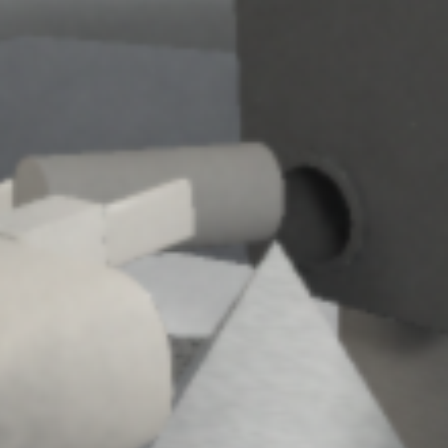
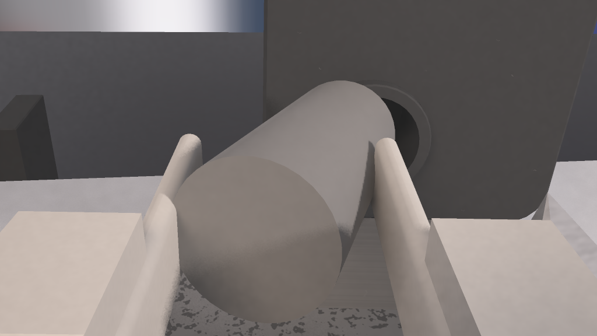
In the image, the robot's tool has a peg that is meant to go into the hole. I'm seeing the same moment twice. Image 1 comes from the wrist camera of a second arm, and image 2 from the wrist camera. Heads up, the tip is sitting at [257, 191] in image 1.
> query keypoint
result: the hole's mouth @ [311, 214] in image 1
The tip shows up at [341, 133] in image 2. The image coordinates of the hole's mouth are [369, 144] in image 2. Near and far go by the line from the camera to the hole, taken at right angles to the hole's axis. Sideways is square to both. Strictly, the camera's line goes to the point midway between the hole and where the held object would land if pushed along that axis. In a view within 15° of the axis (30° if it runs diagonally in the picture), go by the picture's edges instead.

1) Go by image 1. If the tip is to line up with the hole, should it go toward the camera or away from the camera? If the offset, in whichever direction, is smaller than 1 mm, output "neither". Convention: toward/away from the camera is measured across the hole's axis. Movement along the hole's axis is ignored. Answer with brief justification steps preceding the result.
Image 1: tip at [257, 191], hole at [311, 214]
Image 2: tip at [341, 133], hole at [369, 144]
Let g be the gap along the axis, d the offset away from image 1's camera, and s the offset downward in image 1
s ≈ -10.8 mm
In image 1 it looks 10.8 mm out along the axis: 0.68 g + 0.73 d + 0.02 s = 10.8
In image 2 it looks -5.7 mm across the axis (right is positive): -1.0 d + 0.1 s = -5.7
Solving: g = 11.2 mm, d = 4.6 mm
Final answer: Toward

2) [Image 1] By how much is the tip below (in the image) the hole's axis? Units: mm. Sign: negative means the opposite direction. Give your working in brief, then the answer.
Tip at [257, 191], hole at [311, 214]
Gap along the axis ≈ 11.1 mm
Pushed straight in, it lands at [284, 181]
Its miss has a component of 40.7 px up in the image
Scale that way ≈ 3.78 px/mm
Offset = 40.7 / 3.78 = 10.8 mm
Final answer: -10.8

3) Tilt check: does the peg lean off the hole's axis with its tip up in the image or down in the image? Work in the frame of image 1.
Down

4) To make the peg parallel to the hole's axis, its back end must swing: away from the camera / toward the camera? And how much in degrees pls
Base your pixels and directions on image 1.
12 deg toward
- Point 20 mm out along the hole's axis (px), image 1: [261, 235]
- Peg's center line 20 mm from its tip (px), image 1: [188, 198]
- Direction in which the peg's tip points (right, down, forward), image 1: [0.80, 0.00, 0.60]
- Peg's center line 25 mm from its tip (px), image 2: [316, 164]
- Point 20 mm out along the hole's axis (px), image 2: [380, 179]
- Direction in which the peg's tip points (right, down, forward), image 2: [0.28, -0.31, 0.91]
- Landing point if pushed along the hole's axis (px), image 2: [338, 116]

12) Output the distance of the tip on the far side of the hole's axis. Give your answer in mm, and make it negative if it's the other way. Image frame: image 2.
-10.0
